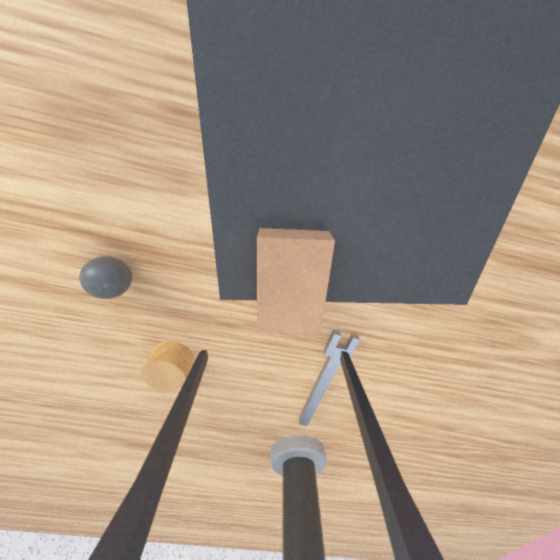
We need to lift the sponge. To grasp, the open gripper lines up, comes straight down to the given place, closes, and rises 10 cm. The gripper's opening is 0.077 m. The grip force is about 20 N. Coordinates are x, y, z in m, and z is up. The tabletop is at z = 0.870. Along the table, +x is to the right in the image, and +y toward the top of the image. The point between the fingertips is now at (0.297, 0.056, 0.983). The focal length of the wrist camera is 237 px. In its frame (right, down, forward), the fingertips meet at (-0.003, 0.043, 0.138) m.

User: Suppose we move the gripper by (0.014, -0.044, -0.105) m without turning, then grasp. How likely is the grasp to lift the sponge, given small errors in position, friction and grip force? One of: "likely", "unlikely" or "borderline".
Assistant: likely

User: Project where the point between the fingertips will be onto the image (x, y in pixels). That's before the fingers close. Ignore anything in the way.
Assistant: (290, 312)

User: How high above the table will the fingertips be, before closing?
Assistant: 0.009 m
